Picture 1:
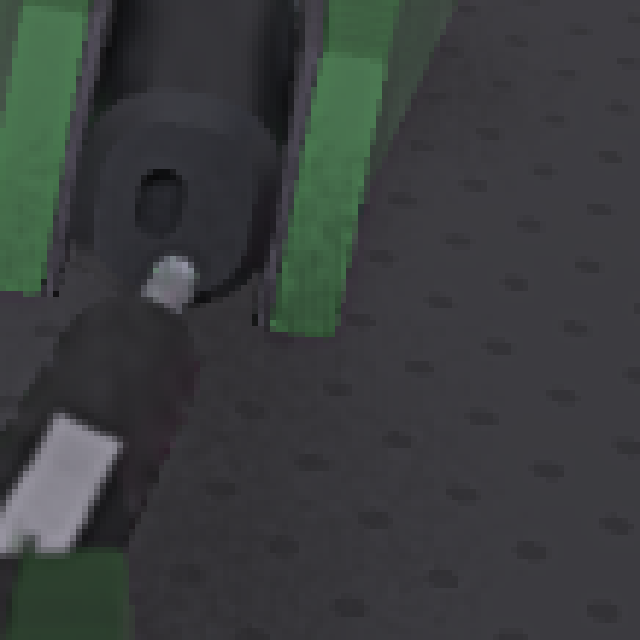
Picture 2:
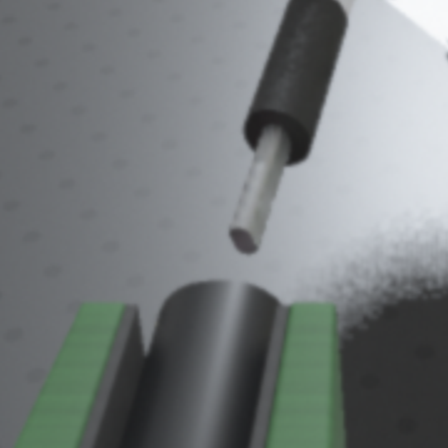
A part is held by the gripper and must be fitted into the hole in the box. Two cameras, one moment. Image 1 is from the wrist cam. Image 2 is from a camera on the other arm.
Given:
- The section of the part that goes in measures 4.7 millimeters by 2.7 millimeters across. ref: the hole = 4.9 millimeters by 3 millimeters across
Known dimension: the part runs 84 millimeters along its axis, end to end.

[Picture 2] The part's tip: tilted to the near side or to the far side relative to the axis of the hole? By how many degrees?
far side, 9°
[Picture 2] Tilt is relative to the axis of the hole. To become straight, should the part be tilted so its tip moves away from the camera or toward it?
It should be tilted so its tip moves toward the camera.
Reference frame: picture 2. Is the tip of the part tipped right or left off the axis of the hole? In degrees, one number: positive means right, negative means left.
-4
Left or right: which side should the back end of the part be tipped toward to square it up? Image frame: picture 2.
Left
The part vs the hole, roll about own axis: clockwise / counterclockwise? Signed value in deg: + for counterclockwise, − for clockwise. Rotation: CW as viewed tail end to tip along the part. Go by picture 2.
-15
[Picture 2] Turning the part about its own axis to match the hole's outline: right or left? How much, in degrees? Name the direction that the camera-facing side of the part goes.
right, 15°
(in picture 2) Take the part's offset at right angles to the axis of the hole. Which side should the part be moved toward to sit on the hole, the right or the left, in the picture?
right
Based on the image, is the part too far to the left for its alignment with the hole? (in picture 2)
Yes
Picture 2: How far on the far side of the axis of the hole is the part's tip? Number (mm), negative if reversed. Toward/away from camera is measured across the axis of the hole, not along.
0.5
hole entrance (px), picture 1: [159, 203]
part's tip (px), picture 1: [167, 291]
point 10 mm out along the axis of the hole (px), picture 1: [146, 272]
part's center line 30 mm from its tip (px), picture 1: [71, 471]
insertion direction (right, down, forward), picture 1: [-0.04, -0.22, 0.98]
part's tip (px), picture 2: [243, 241]
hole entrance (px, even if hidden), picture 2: [238, 322]
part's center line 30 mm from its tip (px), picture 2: [304, 54]
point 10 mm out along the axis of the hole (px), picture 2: [253, 252]
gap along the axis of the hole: 11.8 mm
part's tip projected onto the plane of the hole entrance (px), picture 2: [224, 323]
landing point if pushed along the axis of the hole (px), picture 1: [181, 208]
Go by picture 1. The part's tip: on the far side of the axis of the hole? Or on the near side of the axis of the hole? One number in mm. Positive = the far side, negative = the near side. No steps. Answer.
0.1
